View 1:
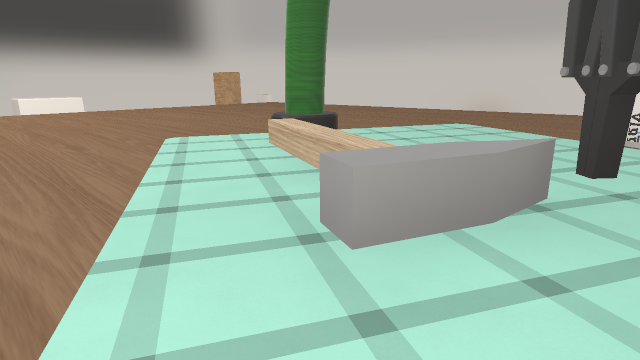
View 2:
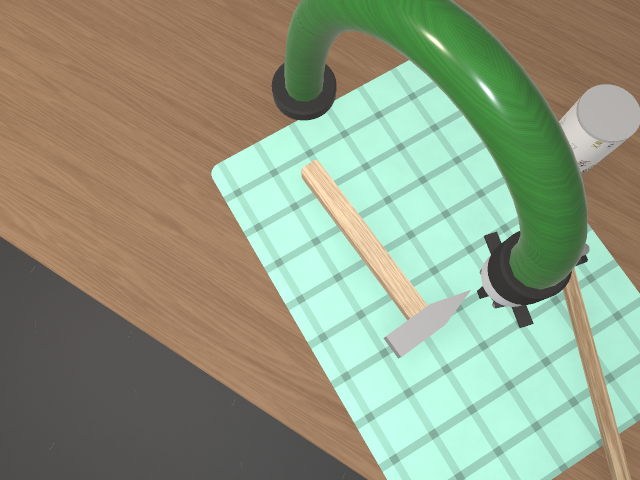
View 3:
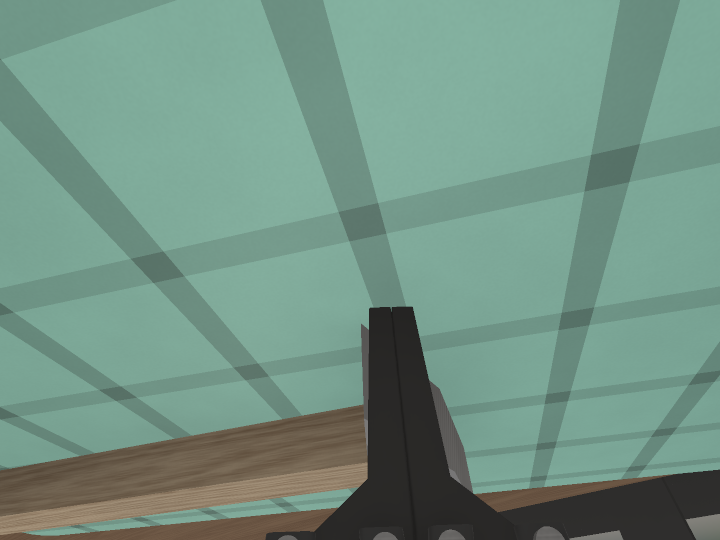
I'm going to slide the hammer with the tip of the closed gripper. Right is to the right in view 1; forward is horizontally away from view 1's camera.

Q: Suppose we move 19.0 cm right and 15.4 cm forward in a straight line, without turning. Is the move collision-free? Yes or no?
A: No
